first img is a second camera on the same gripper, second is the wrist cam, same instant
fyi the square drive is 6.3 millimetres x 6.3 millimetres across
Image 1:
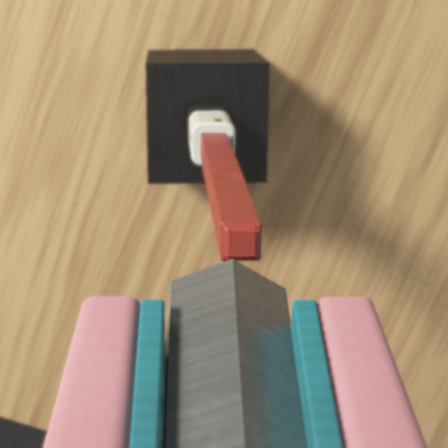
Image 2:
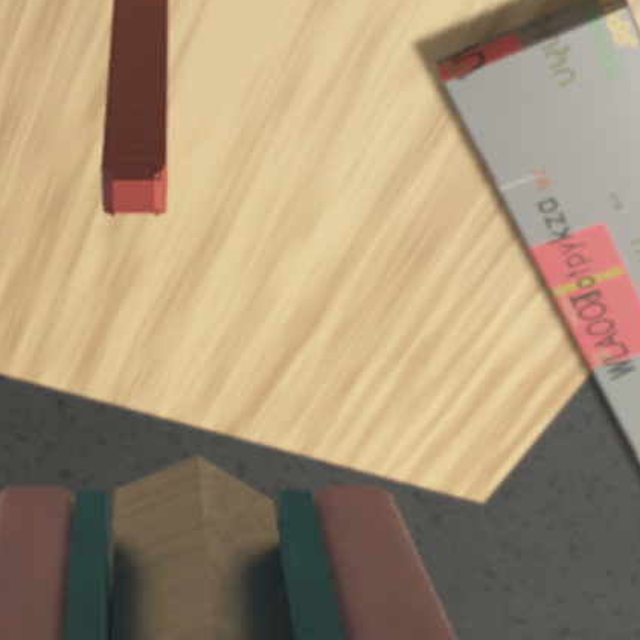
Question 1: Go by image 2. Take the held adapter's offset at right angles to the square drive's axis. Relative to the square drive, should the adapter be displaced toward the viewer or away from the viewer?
Toward the viewer

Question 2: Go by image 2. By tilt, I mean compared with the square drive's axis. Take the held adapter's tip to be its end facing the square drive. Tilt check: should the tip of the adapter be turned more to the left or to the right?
right

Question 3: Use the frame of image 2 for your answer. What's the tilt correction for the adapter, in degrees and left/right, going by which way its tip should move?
2° right

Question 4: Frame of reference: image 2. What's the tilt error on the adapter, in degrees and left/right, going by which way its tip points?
2° left

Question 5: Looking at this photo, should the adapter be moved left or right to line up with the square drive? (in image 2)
It should be moved left.

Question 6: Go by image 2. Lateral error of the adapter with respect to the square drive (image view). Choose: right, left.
Right

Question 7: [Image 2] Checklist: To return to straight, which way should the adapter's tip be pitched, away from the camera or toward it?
The tip should be pitched 19° toward the camera.

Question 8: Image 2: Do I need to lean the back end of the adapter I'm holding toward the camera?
No.

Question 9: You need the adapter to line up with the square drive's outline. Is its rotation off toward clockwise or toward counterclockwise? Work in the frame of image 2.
It's off toward counterclockwise.

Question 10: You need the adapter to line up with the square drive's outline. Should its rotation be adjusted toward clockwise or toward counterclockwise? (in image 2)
It should be adjusted toward clockwise.
